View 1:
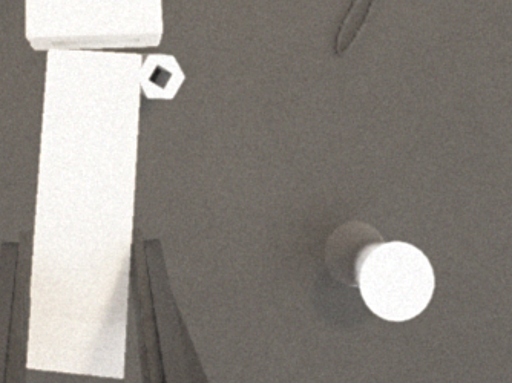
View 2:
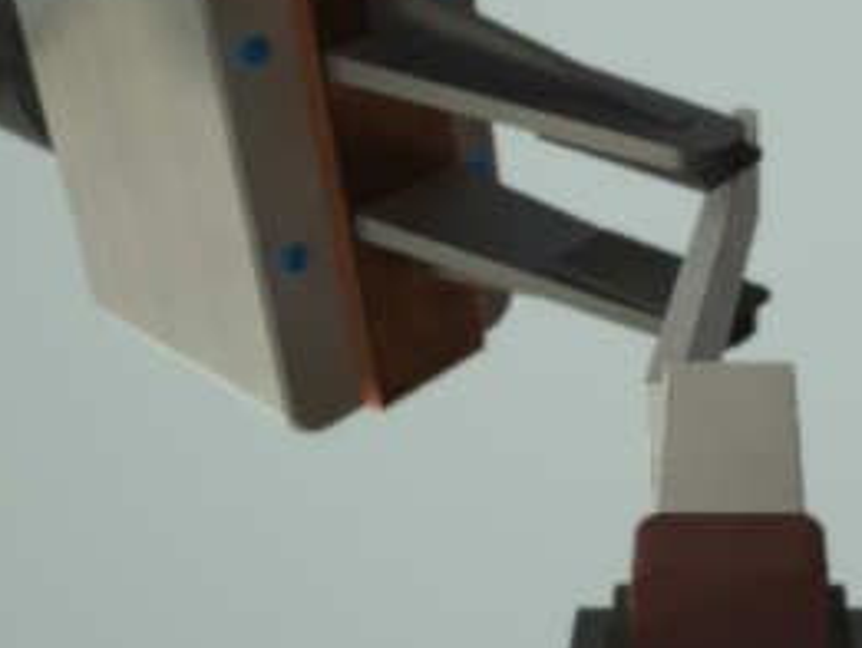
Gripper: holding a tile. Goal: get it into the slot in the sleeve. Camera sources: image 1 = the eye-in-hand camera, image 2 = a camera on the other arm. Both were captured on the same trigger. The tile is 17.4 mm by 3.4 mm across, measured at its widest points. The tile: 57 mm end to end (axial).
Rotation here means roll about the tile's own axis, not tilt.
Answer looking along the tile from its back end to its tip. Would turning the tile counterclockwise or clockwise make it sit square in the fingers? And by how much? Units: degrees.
4 deg clockwise
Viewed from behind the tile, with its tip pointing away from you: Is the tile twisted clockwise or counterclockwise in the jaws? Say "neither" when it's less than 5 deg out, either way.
neither
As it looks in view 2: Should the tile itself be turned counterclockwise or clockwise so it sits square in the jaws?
counterclockwise
